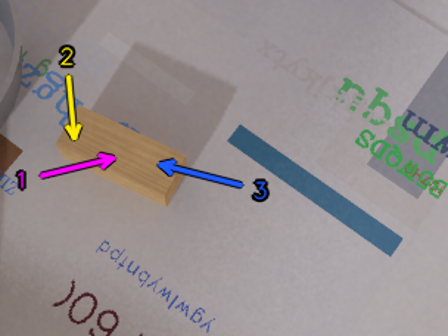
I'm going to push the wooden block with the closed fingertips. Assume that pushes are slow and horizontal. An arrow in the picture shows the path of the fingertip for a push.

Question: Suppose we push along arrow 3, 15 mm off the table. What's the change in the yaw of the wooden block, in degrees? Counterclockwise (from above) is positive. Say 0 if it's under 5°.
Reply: 0
